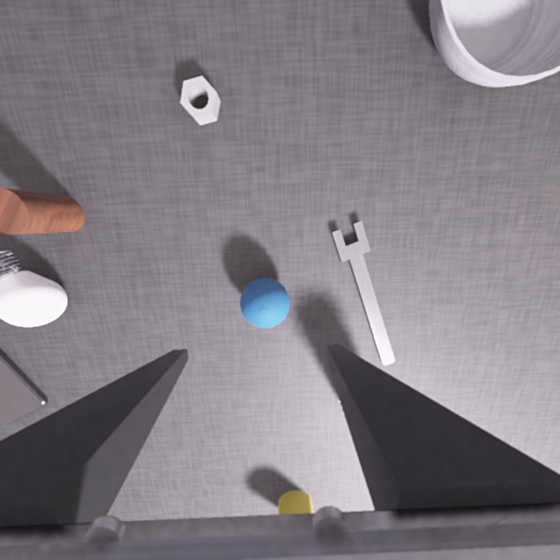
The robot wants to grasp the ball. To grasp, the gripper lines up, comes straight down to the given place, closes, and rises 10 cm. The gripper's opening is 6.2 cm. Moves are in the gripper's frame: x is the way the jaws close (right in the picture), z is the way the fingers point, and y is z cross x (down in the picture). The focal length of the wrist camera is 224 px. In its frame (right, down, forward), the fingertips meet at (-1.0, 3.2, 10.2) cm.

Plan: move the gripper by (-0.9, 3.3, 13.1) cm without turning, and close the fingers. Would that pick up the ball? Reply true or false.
false
